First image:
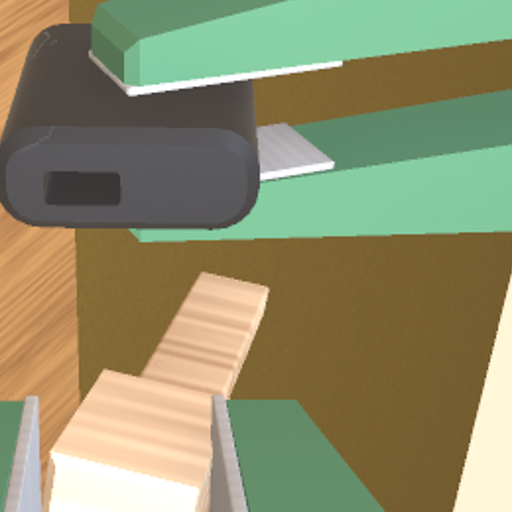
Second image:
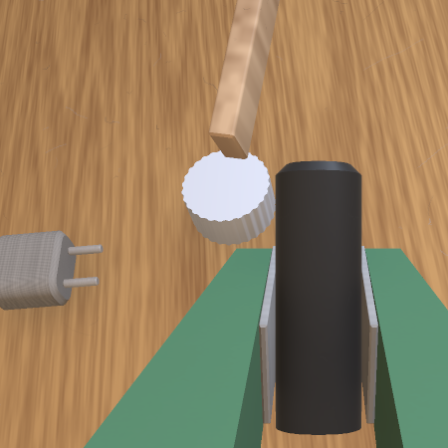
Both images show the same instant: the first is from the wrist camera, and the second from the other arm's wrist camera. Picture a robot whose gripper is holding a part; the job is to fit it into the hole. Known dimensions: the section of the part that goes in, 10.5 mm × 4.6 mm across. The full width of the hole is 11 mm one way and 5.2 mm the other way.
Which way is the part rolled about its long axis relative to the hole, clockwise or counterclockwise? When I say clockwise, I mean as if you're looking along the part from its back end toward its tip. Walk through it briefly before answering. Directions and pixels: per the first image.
Across its tip, its midline runs from (200, 285) to (263, 300)
Matched to the hole, that would run from (199, 290) to (264, 296)
So it's rolled about 8° clockwise
Final answer: Clockwise
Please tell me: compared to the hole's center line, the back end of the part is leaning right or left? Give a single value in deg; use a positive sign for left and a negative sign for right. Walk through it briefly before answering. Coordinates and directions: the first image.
Tip at (231, 293)
50 mm back along its center line: (166, 426)
If it were straight, that would be at (238, 497)
The difference has a component of 78.2 px left
At about 8.62 px/mm, that's 78.2 / 8.62 = 9.1 mm
Its back end leans asin(9.1 / 50) = 10° that way, so its tip points right
Final answer: 10
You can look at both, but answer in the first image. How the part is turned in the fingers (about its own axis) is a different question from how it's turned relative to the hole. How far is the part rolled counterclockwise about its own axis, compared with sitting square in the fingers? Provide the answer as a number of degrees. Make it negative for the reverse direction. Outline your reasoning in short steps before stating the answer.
Across its tip, its midline runs from (200, 285) to (263, 300)
Square in the fingers, that would run from (199, 291) to (264, 295)
So it's rolled about 9° clockwise
Final answer: -9
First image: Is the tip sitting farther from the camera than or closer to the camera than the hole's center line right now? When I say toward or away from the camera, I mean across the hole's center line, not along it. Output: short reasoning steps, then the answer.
The first image: tip at (231, 293), hole at (82, 188)
The second image: tip at (228, 147), hole at (314, 181)
Let g be the gap along the axis, d the offset away from the first image's camera, and s the offset to the right in the first image
s ≈ 22.6 mm
In the first image it looks 10.8 mm out along the axis: 0.42 g + 0.9 d - 0.12 s = 10.8
In the second image it looks 5.7 mm out along the axis: 0.99 g - 0.01 d + 0.15 s = 5.7
Solving: g = 2.5 mm, d = 13.9 mm
Final answer: Farther
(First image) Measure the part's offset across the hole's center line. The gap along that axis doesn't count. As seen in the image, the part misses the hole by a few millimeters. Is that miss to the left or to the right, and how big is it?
To the right, 22.6 mm
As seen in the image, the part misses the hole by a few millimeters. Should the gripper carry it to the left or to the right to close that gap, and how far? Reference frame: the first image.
To the left, 22.6 mm
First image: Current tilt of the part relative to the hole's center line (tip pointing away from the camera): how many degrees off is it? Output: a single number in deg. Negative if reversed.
10
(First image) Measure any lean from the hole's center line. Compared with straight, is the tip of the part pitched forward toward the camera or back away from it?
The tip is pitched back away from the camera.
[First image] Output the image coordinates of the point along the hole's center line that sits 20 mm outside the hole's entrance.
(70, 252)
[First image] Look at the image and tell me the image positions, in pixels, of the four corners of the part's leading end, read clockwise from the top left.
(202, 273), (266, 288), (261, 312), (197, 298)
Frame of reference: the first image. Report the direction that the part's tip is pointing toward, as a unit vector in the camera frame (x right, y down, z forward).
[0.21, -0.42, 0.88]
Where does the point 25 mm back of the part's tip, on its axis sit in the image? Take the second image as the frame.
(255, 17)
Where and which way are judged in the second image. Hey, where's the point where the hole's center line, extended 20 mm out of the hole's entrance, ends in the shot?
(314, 83)
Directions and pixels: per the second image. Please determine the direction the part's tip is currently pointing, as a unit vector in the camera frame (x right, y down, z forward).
[-0.18, 0.97, -0.15]
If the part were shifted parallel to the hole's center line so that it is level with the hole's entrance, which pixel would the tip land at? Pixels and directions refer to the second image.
(228, 162)
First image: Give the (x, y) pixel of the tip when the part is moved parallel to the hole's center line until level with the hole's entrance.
(231, 285)
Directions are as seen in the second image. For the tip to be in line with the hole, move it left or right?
Right
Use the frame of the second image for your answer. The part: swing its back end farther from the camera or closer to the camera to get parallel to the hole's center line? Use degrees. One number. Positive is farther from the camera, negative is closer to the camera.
-9
